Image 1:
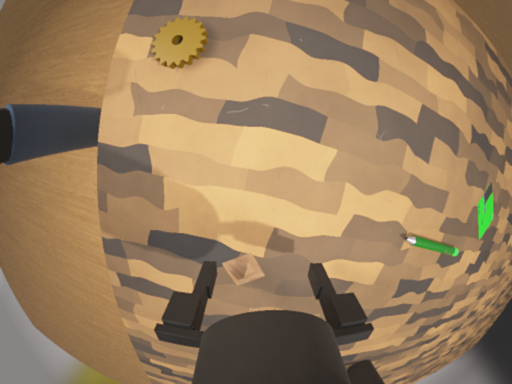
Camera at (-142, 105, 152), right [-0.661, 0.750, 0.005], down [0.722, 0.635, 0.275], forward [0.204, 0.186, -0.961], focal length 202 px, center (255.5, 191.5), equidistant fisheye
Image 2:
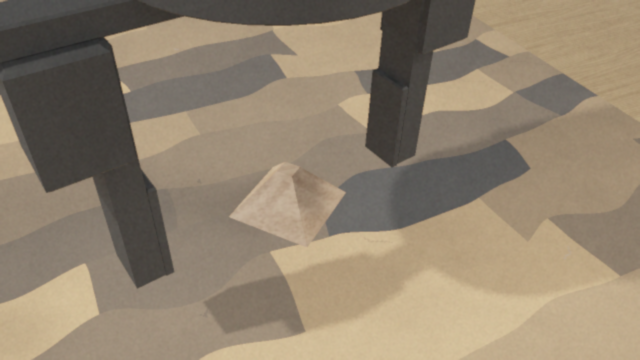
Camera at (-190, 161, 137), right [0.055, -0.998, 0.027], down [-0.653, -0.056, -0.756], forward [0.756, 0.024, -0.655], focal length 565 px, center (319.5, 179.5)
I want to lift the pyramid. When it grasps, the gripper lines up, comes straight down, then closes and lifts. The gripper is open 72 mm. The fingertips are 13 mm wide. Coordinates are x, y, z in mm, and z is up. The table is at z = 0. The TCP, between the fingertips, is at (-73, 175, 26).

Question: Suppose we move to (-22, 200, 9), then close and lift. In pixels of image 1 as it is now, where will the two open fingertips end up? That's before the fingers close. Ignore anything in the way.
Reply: (210, 298) and (282, 301)

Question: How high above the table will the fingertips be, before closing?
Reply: 9 mm

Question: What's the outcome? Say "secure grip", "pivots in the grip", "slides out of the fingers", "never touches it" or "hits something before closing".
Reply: never touches it

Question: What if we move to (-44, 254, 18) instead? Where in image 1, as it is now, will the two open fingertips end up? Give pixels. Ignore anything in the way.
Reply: (265, 319) and (332, 314)

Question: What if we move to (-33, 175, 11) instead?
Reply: (195, 281) and (272, 286)
